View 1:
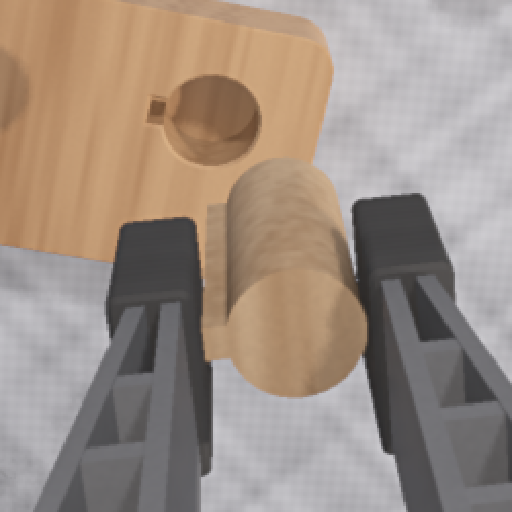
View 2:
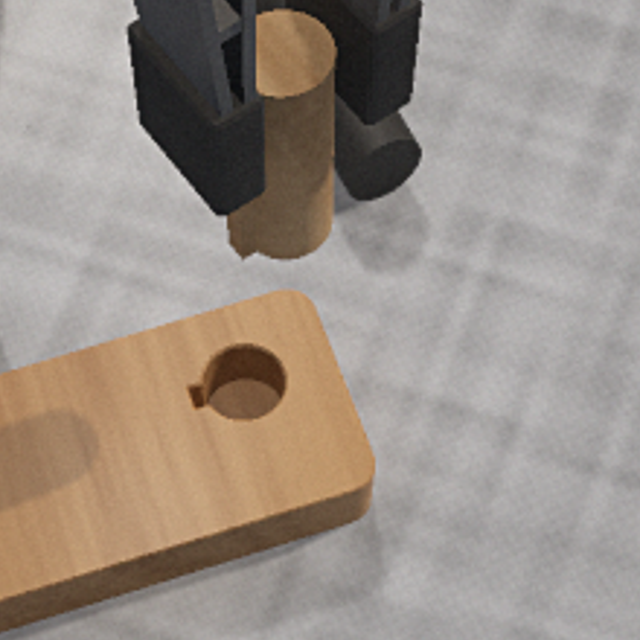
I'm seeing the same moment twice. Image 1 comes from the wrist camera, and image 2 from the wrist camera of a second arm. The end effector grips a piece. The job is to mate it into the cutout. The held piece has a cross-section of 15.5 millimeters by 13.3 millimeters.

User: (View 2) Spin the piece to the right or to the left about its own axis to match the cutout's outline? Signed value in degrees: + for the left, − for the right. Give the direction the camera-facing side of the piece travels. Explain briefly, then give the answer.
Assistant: Across its tip, its midline runs from (241, 248) to (329, 193)
Matched to the cutout, that would run from (234, 236) to (337, 205)
So it's rolled about 17° to the right
Final answer: 17

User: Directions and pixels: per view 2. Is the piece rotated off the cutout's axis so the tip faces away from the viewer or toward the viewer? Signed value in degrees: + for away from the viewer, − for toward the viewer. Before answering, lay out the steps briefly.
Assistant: If it were straight, the piece would be seen about 36° from end-on
It's seen about 38° from end-on
Its rear end leans 38 - 36 = 2° away from the viewer, so its tip points toward the viewer
Final answer: -2

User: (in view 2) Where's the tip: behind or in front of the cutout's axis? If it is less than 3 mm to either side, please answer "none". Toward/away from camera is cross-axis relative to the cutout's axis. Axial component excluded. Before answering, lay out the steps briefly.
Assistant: View 2: tip at (286, 220), cutout at (243, 382)
View 1: tip at (282, 210), cutout at (210, 122)
Let g be the gap along the axis, d the offset away from view 2's camera, and s the offset to the right in view 2
s ≈ 7.1 mm
In view 2 it looks 22.1 mm out along the axis: 0.51 g + 0.86 d - 0.02 s = 22.1
In view 1 it looks 10.2 mm out along the axis: 0.33 g - 0.84 d + 0.43 s = 10.2
Solving: g = 34.9 mm, d = 5.2 mm
Final answer: Behind

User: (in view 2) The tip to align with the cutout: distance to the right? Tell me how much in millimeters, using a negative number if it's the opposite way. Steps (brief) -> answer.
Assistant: Tip at (286, 220), cutout at (243, 382)
Gap along the axis ≈ 35.1 mm
Pushed straight in, it lands at (285, 352)
Its miss has a component of 43.0 px to the right
Scale that way ≈ 6.07 px/mm
Offset = 43.0 / 6.07 = 7.1 mm
Final answer: -7.1
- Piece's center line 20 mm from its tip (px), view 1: (290, 281)
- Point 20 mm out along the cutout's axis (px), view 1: (209, 173)
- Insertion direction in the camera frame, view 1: [-0.09, -0.29, 0.95]
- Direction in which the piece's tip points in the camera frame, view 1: [-0.09, -0.26, 0.96]
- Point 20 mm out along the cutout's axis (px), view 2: (240, 313)
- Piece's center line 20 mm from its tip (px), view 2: (283, 122)
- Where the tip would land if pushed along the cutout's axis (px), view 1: (272, 114)
